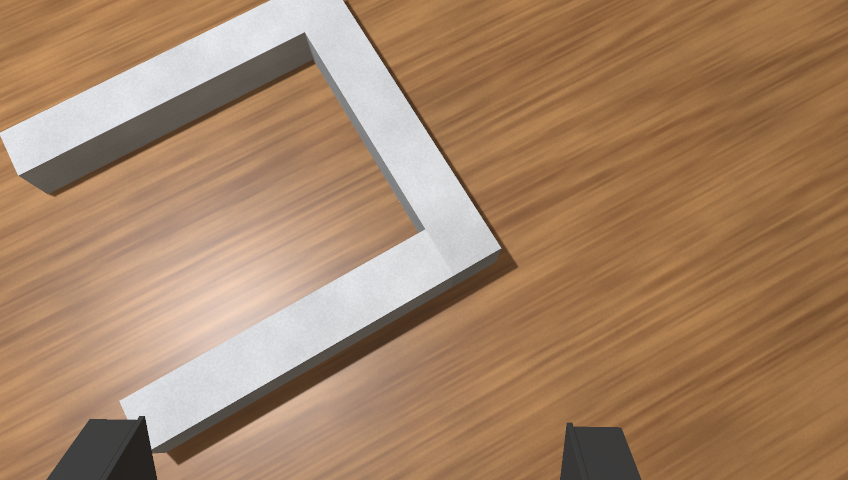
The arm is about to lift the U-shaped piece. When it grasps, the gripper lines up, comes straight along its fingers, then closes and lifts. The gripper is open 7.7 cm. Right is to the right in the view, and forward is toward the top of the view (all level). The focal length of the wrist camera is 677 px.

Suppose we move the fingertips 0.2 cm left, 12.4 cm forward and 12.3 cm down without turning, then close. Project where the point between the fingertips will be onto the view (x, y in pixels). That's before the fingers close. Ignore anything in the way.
[389, 132]

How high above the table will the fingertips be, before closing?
1.6 cm

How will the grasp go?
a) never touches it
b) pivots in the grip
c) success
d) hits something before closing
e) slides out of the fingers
b

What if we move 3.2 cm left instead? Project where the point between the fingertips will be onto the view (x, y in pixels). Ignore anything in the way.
[187, 457]

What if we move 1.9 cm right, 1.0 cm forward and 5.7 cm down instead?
[447, 410]

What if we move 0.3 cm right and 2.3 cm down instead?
[383, 455]
